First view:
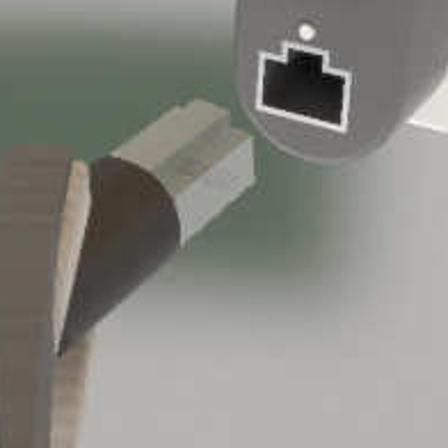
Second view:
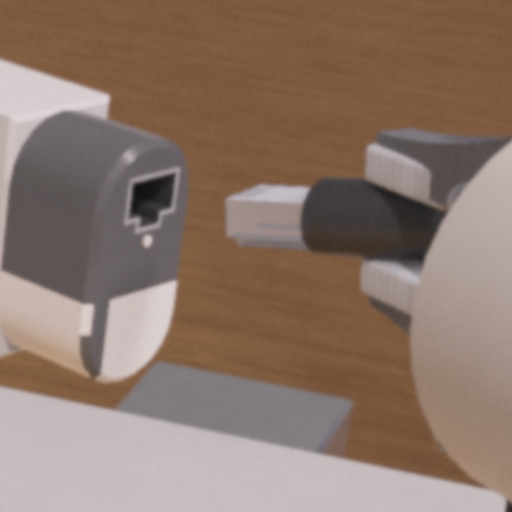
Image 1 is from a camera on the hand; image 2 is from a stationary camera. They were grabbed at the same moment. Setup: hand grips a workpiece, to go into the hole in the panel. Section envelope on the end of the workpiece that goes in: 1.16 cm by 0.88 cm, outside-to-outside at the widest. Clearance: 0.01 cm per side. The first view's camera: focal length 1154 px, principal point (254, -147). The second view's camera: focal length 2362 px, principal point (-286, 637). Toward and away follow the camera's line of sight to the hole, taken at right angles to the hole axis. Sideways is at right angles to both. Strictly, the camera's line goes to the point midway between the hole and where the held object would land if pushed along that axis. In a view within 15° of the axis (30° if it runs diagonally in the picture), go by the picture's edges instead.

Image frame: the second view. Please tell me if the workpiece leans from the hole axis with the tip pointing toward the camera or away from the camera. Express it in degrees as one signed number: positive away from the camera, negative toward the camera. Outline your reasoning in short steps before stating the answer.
If it were straight, the workpiece would be seen about 55° from end-on
It's seen about 60° from end-on
Its tail end leans 60 - 55 = 5° away from the camera, so its tip points toward the camera
Final answer: -5

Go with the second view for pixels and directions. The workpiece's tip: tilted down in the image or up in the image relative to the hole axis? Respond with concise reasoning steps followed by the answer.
Tip at (242, 210)
30 mm back along its center line: (401, 220)
If it were straight, that would be at (382, 260)
The difference has a component of 44.2 px up in the image
At about 6.21 px/mm, that's 44.2 / 6.21 = 7.1 mm
Its tail end leans asin(7.1 / 30) = 14° that way, so its tip points down in the image
Final answer: down

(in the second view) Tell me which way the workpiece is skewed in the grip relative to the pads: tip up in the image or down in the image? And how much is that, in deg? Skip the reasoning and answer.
down, 3°

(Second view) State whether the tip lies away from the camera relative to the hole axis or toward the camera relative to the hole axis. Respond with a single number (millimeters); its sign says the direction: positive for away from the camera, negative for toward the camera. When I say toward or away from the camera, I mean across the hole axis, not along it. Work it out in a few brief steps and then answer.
The second view: tip at (242, 210), hole at (152, 195)
The first view: tip at (216, 142), hole at (302, 91)
Let g be the gap along the axis, d the offset away from the second view's camera, and s the offset downward in the second view
s ≈ -2.8 mm
In the second view it looks 15.7 mm out along the axis: 0.8 g + 0.6 d = 15.7
In the first view it looks -1.3 mm across the axis (down is positive): -0.93 d - 0.38 s = -1.3
Solving: g = 17.7 mm, d = 2.5 mm
Final answer: 2.5

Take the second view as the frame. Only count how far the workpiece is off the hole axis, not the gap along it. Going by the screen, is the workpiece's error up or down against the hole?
The error is up on the screen.
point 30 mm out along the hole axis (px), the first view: (191, 174)
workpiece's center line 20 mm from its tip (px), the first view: (104, 230)
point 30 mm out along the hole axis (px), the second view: (284, 243)
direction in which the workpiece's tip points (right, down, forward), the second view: [-0.74, -0.17, 0.66]
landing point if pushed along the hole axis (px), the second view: (166, 183)
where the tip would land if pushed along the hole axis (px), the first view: (278, 96)
